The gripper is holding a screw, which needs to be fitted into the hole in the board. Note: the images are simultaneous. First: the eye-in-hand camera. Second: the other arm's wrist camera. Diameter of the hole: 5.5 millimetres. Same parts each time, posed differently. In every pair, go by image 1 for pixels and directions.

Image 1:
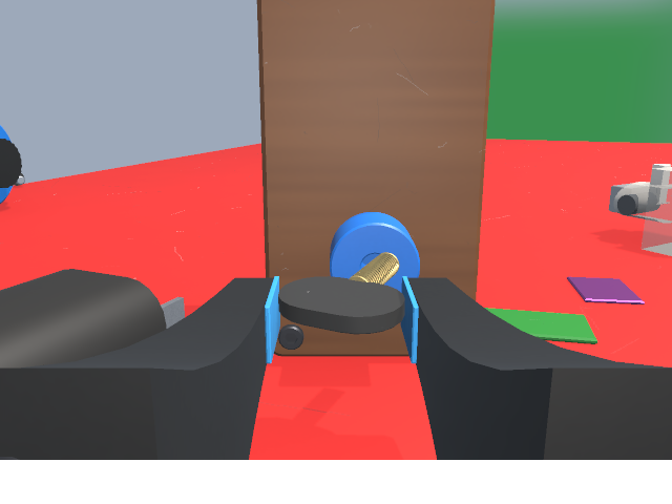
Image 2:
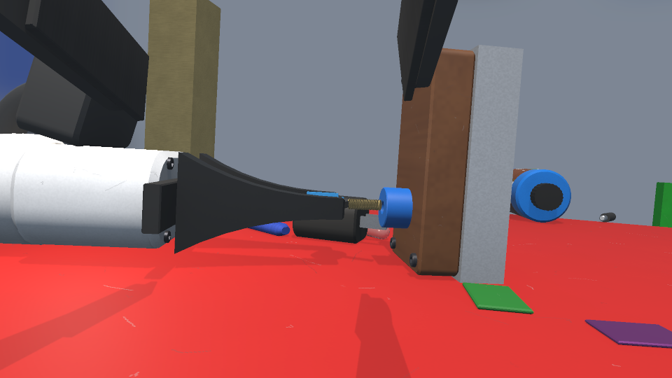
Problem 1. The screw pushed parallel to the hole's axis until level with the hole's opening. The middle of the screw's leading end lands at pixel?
(387, 261)

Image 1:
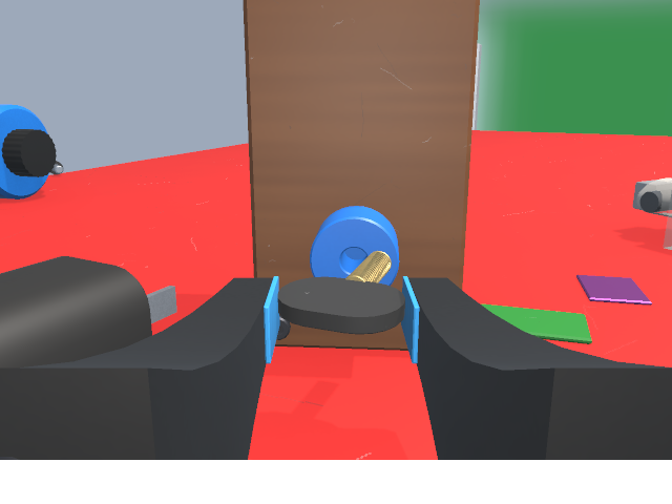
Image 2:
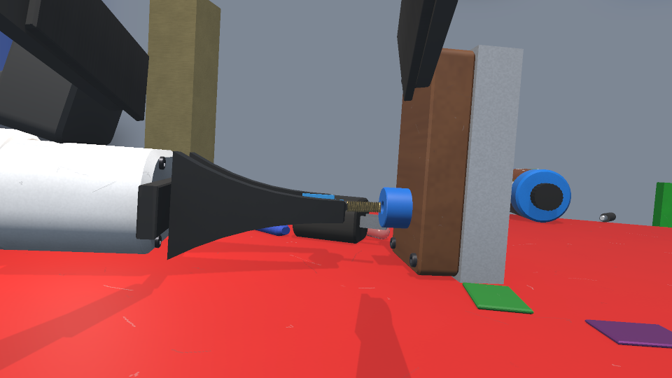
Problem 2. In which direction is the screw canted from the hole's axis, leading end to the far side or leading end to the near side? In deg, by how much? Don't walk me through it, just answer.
Near side, 4 degrees
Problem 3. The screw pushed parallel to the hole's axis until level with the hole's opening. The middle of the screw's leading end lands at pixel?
(380, 259)

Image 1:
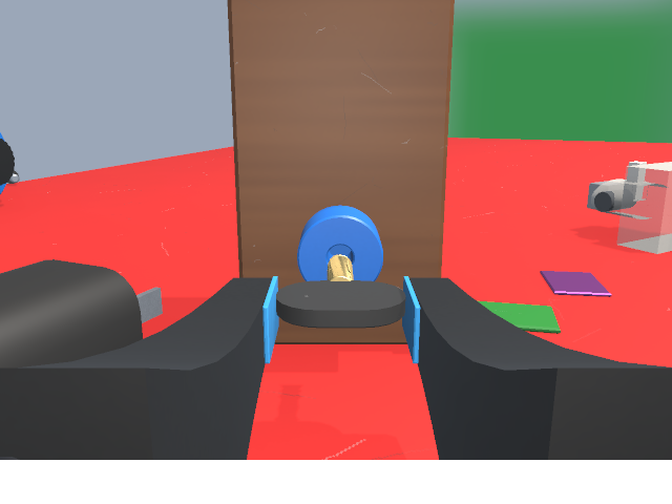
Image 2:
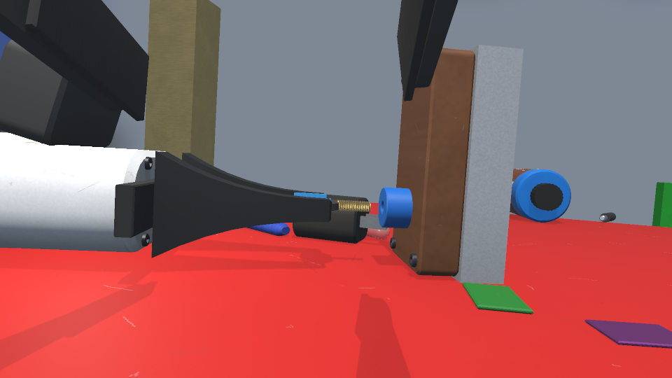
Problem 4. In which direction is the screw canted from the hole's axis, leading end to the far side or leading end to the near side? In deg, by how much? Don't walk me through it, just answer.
0 degrees
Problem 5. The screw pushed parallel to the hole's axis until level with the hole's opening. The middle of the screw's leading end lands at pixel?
(339, 258)
